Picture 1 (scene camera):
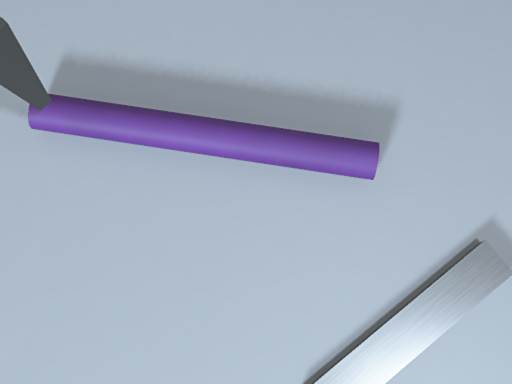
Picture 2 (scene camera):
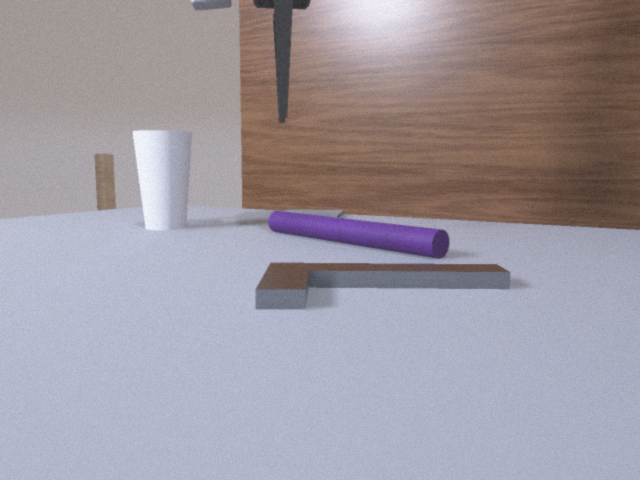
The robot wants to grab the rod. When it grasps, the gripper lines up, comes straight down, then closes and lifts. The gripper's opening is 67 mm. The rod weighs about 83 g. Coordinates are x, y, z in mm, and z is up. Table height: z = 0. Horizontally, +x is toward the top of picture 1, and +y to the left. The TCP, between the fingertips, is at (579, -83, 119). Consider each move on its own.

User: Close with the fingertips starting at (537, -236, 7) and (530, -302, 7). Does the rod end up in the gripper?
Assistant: No

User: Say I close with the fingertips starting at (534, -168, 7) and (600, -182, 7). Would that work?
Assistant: Yes

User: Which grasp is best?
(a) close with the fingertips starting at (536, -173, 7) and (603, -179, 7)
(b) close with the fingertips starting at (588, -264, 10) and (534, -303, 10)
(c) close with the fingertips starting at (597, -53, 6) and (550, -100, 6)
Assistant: (a)
